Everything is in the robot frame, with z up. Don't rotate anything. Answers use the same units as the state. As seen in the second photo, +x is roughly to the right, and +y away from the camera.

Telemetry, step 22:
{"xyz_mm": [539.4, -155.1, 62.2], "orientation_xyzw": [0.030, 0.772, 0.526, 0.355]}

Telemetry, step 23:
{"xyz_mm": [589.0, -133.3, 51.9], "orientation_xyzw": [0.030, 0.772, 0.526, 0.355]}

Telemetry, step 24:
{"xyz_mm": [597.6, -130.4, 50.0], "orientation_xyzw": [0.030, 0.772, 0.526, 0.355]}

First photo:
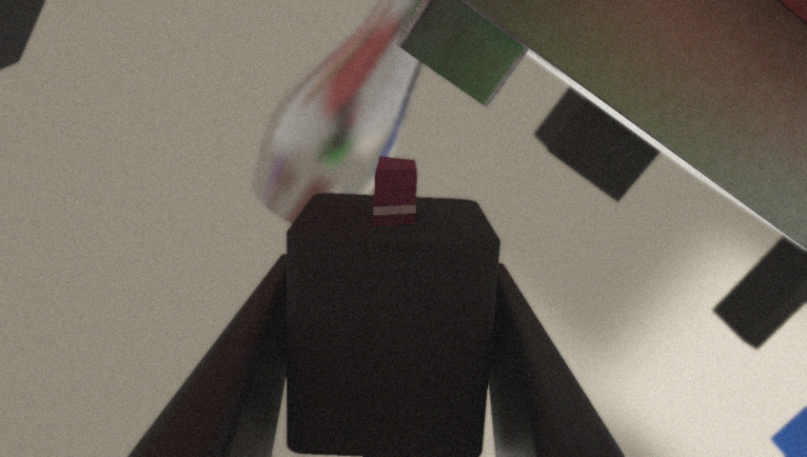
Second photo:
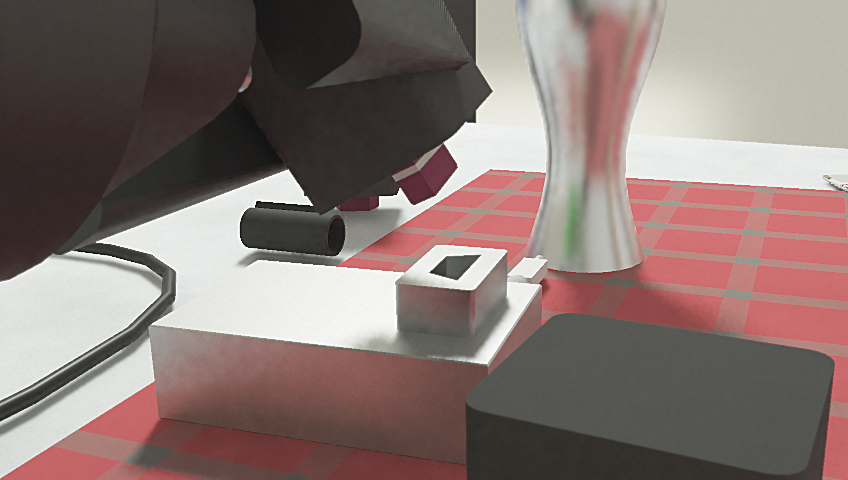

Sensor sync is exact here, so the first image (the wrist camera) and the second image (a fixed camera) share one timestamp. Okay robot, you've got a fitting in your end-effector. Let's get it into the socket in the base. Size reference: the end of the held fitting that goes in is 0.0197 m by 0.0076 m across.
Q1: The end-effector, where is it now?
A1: [597.6, -130.4, 50.0]
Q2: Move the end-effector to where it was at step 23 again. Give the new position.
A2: [589.0, -133.3, 51.9]
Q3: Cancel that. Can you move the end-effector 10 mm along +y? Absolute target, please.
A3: [597.6, -120.4, 50.0]
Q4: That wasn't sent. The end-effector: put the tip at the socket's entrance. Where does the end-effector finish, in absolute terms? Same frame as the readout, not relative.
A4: [602.1, -128.6, 31.1]
